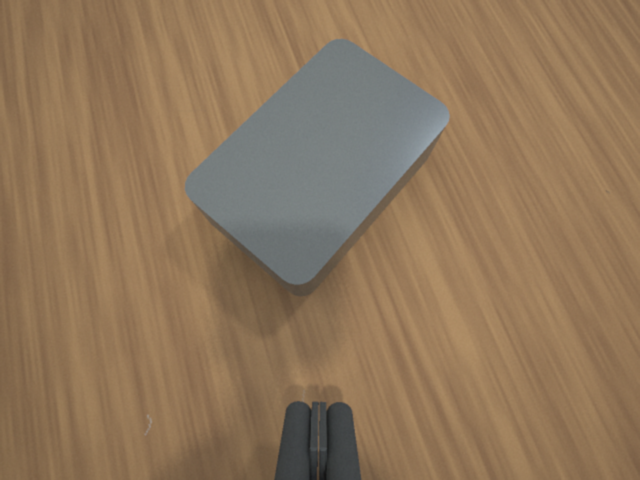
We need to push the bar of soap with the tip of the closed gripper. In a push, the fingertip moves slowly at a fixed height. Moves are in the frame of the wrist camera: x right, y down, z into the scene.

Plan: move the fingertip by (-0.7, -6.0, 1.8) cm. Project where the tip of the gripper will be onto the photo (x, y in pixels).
(297, 213)

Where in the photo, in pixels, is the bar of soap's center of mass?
(321, 165)

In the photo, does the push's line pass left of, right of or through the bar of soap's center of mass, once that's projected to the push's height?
Left of it

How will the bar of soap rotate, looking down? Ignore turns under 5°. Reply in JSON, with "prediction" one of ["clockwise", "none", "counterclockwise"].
{"prediction": "clockwise"}
